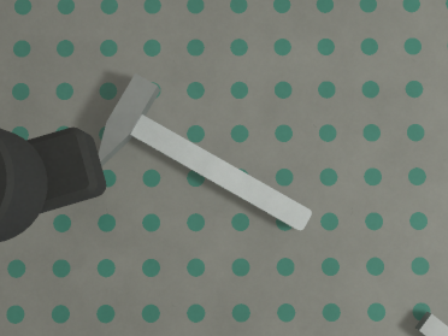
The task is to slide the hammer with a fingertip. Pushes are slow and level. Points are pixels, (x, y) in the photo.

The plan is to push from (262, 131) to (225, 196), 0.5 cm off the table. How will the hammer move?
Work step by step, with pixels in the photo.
In the photo, it goes mostly down.
The center of mass is at (138, 122).
The push's line passes right of the center of mass.
Pushing down, right of the center of mass, turns it clockwise.
Answer: It slides, and turns clockwise by about 20° (seen from above).
